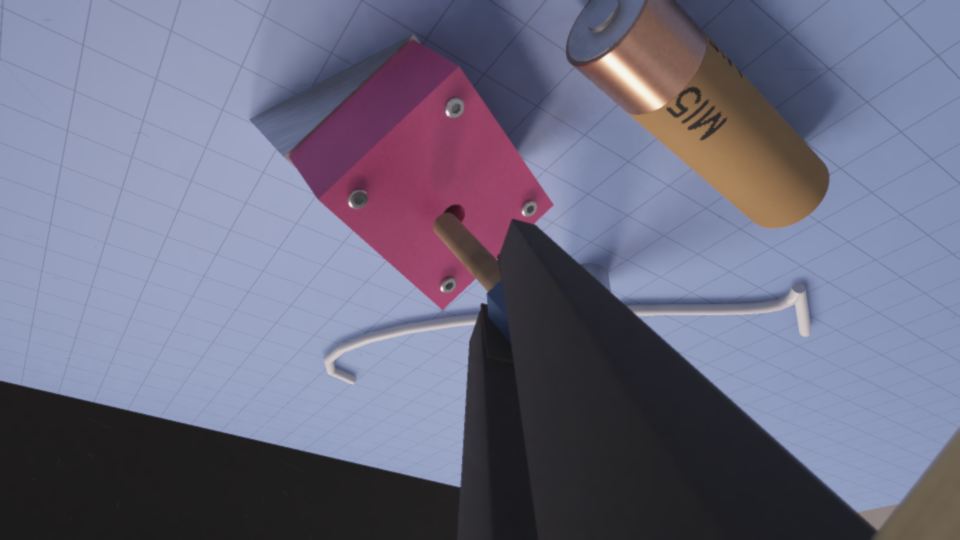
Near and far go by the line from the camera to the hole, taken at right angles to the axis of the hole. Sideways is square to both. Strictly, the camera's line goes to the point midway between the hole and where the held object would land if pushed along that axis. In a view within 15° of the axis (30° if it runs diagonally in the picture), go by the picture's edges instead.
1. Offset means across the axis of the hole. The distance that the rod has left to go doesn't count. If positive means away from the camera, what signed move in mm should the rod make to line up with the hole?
+3.3 mm
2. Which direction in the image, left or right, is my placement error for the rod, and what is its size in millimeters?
Left, 2.6 mm
